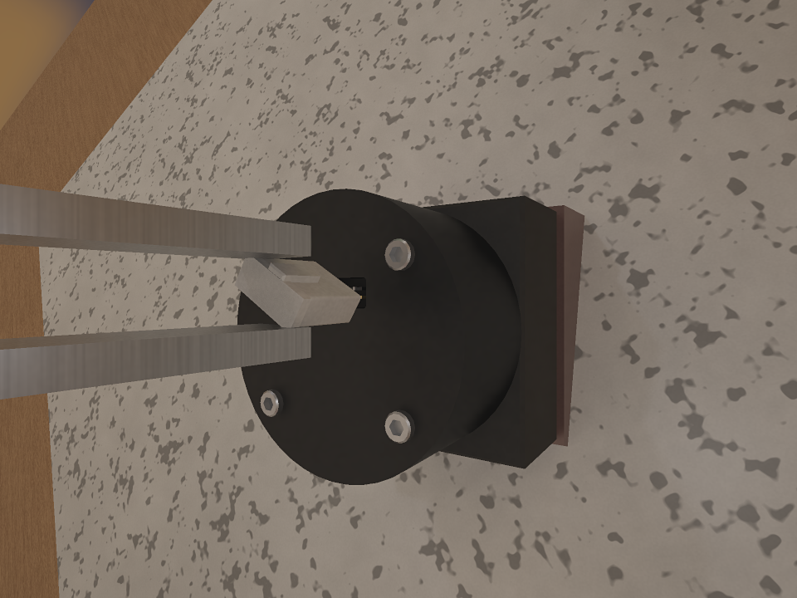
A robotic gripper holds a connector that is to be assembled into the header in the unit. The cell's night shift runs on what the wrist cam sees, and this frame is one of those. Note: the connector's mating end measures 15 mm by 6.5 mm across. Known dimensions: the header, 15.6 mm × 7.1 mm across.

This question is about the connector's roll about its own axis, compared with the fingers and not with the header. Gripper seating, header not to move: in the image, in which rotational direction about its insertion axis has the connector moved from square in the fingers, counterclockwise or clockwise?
Clockwise
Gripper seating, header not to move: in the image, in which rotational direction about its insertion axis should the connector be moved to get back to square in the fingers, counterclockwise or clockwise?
Counterclockwise
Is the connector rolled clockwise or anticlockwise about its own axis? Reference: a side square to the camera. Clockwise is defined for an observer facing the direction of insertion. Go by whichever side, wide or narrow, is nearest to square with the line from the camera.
Clockwise
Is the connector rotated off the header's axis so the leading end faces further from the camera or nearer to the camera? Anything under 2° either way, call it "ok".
ok
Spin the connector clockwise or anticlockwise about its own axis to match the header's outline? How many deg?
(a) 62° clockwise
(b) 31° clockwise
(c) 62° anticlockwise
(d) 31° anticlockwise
d
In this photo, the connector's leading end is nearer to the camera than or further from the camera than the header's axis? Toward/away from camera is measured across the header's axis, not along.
Nearer
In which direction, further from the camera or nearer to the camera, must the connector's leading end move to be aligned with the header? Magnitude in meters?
Further, 0.0066 m
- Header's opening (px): x=339, y=292
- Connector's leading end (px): x=331, y=291
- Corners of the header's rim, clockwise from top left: x=315, y=278, x=366, y=277, x=366, y=308, x=315, y=307
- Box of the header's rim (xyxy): [315, 277, 366, 308]
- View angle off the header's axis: 40°
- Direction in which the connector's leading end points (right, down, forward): [0.53, 0.00, 0.85]
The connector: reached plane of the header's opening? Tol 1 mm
No
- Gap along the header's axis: 0.0105 m
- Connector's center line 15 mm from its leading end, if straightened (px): x=277, y=291
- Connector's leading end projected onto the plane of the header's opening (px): x=362, y=291
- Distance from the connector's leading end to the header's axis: 0.0066 m
